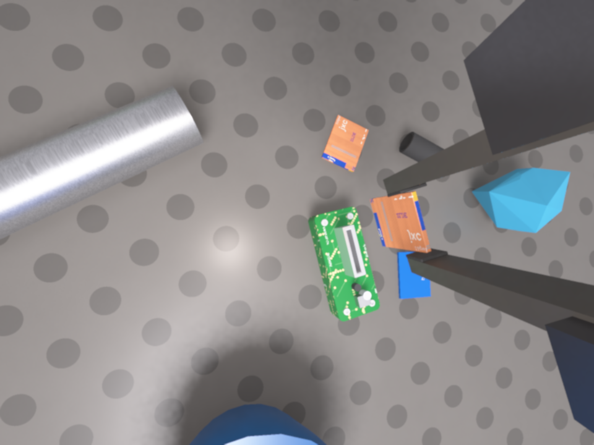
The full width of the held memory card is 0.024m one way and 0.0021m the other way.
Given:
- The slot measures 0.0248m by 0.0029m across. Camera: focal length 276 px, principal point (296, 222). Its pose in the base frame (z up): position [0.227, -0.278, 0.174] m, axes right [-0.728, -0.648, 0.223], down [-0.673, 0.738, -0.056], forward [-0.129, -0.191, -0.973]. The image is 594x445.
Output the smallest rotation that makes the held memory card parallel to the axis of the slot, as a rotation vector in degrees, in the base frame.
[2, 3, 0]
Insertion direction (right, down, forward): [-0.22, 0.06, 0.97]

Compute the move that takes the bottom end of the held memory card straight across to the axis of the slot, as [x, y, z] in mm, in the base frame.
[-7.9, 13.2, 0.0]
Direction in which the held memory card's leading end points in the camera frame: [-0.24, 0.00, 0.97]

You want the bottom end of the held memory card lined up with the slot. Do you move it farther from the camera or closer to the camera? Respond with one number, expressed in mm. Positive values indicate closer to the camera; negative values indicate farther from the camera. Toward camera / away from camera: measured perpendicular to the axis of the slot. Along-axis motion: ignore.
+2.9

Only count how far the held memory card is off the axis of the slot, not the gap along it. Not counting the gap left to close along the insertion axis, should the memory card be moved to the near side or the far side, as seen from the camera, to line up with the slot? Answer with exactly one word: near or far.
near
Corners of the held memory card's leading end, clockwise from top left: (369, 199), (373, 198), (385, 244), (382, 246)

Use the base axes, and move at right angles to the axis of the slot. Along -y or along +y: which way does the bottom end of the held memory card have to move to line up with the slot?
+y
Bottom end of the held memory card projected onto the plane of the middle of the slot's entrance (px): (358, 224)
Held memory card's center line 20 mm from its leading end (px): (402, 222)
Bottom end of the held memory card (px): (377, 222)
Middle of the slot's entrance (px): (354, 251)

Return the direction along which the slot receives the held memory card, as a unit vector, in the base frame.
[0.00, 0.00, -1.00]
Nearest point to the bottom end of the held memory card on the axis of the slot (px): (372, 253)
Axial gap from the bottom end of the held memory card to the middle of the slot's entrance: 21.3 mm

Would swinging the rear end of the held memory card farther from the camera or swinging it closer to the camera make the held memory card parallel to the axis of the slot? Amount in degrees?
1 degree closer

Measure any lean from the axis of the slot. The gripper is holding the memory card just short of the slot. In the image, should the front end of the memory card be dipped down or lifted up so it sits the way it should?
down

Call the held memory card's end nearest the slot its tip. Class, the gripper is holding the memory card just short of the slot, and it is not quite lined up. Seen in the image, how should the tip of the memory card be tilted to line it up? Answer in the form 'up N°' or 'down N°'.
down 3°

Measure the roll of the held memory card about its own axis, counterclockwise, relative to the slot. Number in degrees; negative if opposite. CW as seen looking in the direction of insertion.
+3
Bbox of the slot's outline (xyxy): [346, 229, 361, 273]
